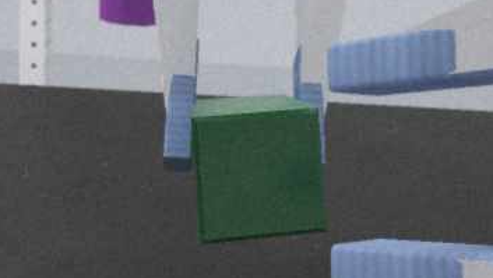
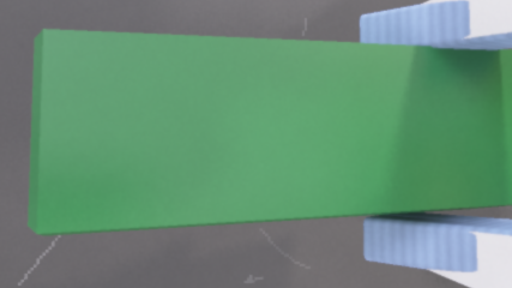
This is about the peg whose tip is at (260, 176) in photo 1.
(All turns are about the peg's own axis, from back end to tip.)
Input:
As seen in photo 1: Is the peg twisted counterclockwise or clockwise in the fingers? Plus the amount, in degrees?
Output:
Counterclockwise, 8°
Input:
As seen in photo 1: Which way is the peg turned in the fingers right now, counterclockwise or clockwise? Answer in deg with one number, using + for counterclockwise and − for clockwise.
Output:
8
